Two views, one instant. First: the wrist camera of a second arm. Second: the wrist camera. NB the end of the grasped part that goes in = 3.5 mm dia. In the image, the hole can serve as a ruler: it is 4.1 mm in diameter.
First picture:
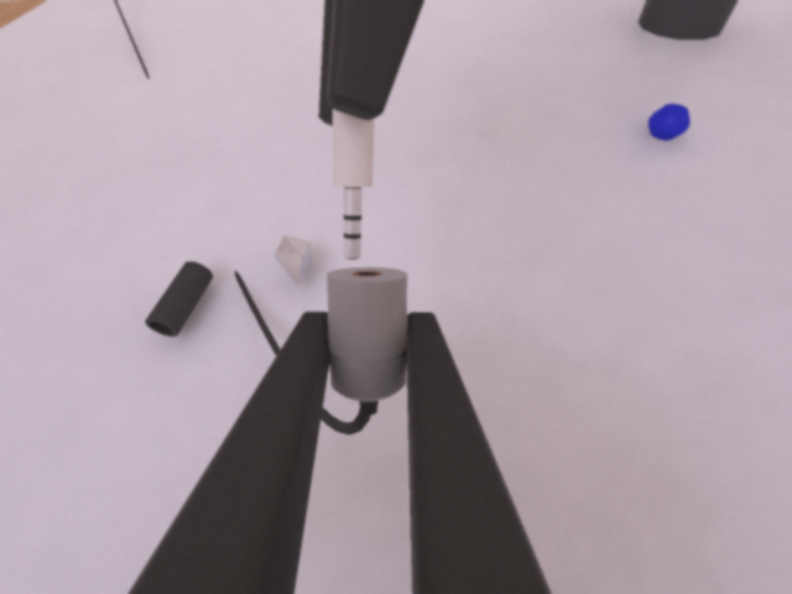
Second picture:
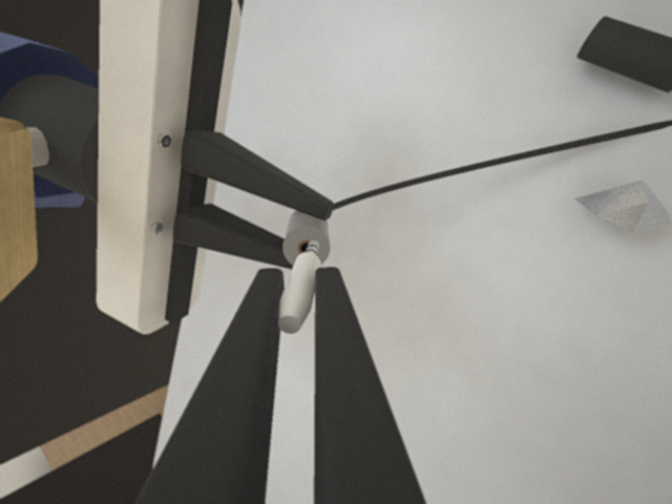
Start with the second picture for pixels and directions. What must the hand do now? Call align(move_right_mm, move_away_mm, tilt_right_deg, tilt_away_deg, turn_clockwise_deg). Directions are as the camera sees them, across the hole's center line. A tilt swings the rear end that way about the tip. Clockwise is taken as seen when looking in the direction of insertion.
align(-2.4, 2.7, 6, -1, 0)
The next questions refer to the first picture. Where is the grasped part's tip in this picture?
[352, 258]
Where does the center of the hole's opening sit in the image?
[367, 273]
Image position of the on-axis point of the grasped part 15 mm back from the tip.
[353, 179]
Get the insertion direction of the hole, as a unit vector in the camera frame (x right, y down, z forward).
[-0.01, 0.97, 0.25]
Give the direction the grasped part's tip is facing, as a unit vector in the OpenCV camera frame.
[-0.05, 0.94, 0.35]
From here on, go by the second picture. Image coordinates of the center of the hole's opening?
[306, 248]
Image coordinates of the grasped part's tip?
[314, 244]
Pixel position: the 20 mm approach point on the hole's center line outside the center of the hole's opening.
[304, 276]
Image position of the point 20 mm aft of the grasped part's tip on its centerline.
[305, 273]
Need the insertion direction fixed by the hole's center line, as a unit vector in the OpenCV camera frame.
[-0.05, -0.41, 0.91]
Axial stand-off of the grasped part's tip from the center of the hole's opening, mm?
2.8 mm
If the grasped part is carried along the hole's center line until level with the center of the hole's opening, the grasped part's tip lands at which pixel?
[314, 241]
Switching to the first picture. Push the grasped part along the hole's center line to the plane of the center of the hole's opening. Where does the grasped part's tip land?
[352, 272]
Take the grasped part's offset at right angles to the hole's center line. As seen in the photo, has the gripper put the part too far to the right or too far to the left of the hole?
It has put it too far to the left.
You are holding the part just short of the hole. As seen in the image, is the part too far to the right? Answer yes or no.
No
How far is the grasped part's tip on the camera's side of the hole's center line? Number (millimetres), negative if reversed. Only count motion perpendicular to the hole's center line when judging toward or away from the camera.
-2.1
